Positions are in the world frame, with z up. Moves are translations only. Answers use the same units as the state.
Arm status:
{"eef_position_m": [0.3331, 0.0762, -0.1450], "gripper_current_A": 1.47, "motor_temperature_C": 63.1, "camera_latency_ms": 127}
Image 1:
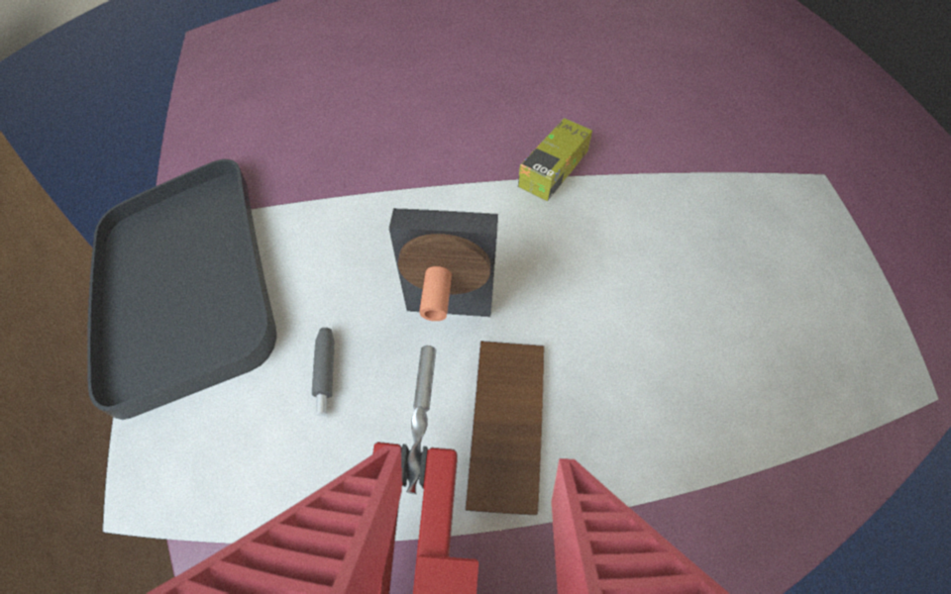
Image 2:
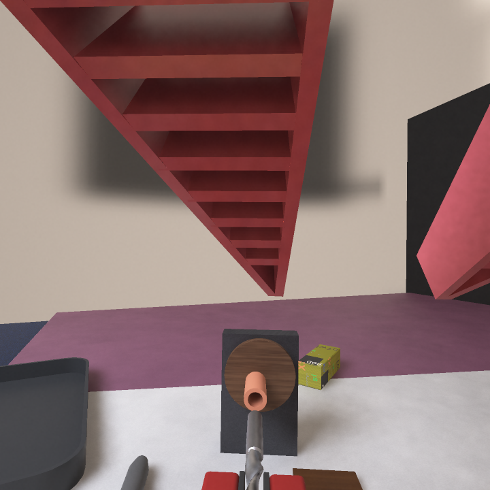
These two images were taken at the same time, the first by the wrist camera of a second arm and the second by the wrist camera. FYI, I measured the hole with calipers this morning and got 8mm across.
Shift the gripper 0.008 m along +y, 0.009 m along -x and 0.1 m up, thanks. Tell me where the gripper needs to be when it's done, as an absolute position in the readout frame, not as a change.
[0.3241, 0.0842, -0.0450]

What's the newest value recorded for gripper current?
1.47 A
